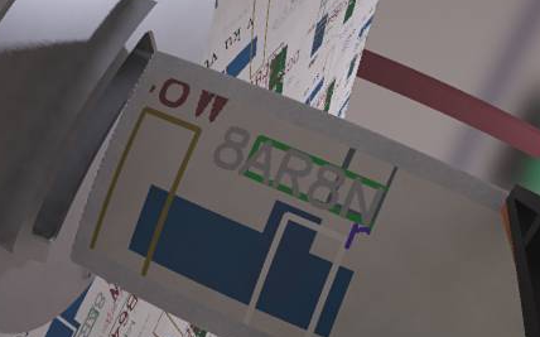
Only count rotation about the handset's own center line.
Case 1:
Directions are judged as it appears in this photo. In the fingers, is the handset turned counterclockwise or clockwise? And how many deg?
Clockwise, 31°
